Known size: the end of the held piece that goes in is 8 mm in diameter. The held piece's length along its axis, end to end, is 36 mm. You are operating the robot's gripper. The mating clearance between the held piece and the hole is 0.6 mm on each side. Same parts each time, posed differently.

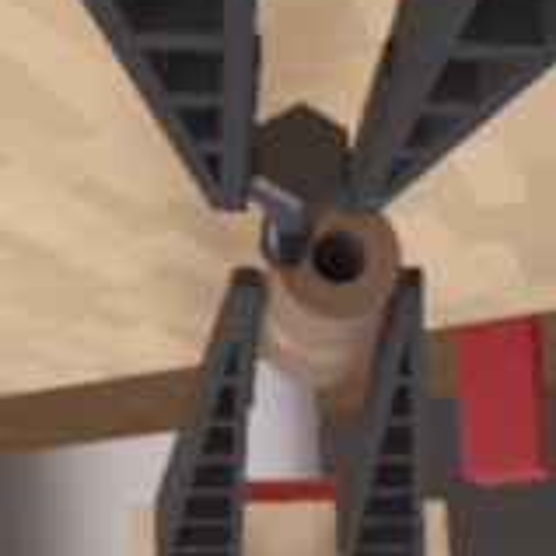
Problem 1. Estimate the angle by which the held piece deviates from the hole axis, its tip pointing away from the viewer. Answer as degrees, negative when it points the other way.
0
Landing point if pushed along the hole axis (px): (282,253)
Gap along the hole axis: 0.0030 m

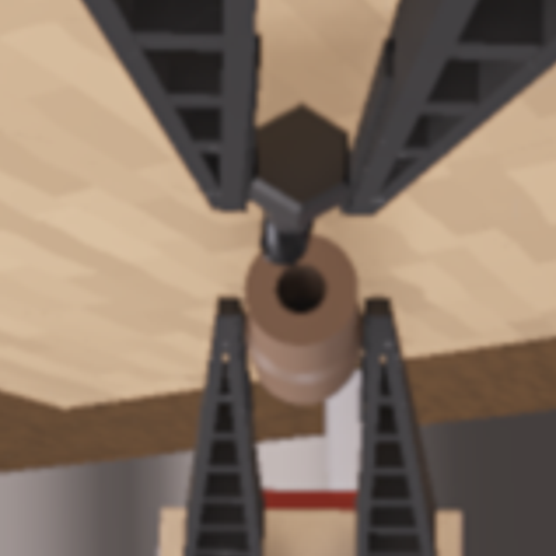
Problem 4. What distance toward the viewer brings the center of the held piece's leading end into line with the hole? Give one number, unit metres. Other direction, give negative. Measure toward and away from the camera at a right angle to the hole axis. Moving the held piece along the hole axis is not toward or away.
+0.0003
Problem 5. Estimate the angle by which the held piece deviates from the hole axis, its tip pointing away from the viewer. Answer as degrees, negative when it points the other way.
+3
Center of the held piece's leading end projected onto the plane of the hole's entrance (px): (288,288)
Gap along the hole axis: 0.0236 m
